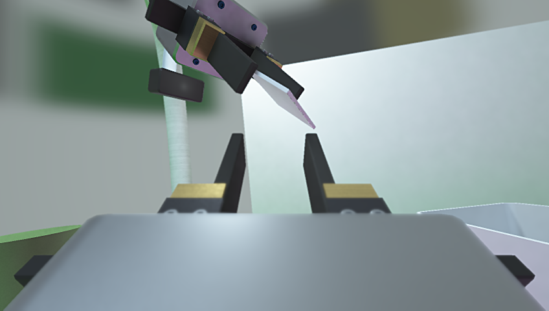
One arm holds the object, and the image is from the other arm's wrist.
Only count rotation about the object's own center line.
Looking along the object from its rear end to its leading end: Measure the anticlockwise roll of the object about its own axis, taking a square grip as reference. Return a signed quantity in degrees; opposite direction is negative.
+19
